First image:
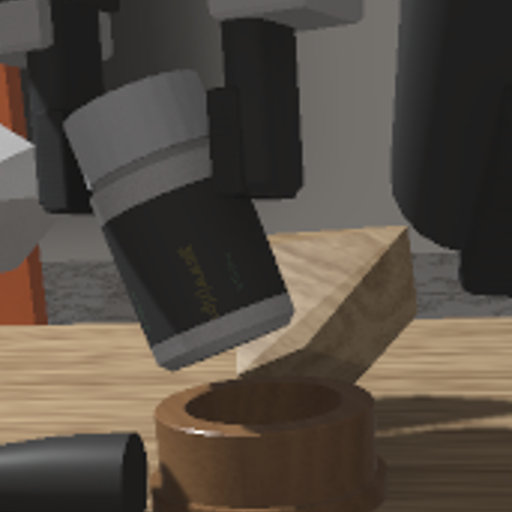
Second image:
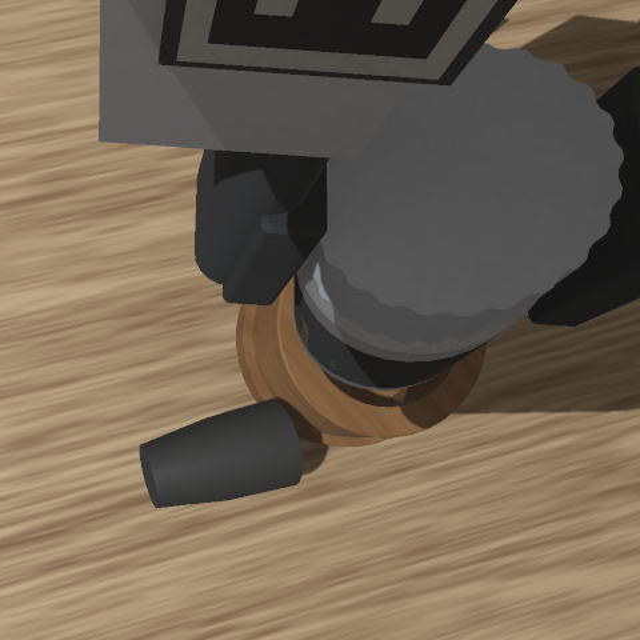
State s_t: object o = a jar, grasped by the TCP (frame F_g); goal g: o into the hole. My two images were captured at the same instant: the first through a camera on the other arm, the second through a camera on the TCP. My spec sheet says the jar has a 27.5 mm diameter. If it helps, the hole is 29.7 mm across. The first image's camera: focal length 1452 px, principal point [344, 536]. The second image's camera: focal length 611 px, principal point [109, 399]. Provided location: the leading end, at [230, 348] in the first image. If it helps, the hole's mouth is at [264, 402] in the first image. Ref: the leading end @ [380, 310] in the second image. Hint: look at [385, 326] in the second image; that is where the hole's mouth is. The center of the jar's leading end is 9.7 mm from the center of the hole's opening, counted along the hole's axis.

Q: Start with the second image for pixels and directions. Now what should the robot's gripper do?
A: Swing the jar's rear end 11° down in the image and 20° away from the camera, pivoting on its leading end. Shift the jar 0.29 cm down in the image and 0.60 cm away from the camera. Then slide it straight in.
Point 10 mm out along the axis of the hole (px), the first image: [260, 349]
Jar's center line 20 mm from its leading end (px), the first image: [189, 245]
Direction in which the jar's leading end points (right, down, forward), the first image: [0.37, 0.92, 0.13]
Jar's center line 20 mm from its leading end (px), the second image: [401, 272]
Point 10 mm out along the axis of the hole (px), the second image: [419, 315]
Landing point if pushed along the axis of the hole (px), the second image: [351, 320]
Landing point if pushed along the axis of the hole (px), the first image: [234, 399]

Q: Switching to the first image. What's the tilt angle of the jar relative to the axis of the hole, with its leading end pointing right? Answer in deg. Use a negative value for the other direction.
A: 18

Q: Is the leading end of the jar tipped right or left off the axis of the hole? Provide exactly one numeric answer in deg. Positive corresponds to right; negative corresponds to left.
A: 18
